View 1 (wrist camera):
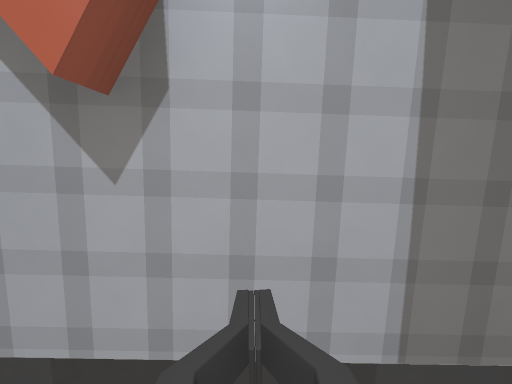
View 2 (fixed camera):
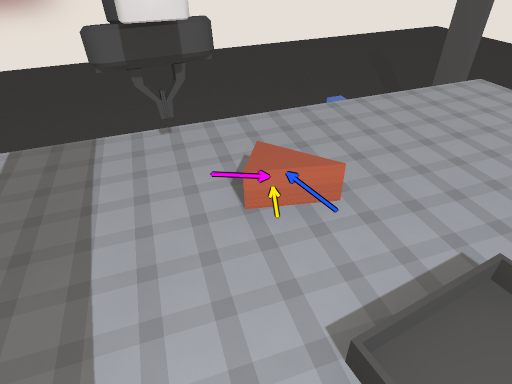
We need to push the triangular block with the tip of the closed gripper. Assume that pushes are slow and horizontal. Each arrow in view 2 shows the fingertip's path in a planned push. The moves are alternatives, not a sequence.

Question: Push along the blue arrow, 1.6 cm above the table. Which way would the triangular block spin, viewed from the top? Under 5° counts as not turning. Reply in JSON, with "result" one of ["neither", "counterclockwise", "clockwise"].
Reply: {"result": "counterclockwise"}

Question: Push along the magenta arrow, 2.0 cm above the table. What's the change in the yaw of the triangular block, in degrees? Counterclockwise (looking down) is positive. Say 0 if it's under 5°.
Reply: 0
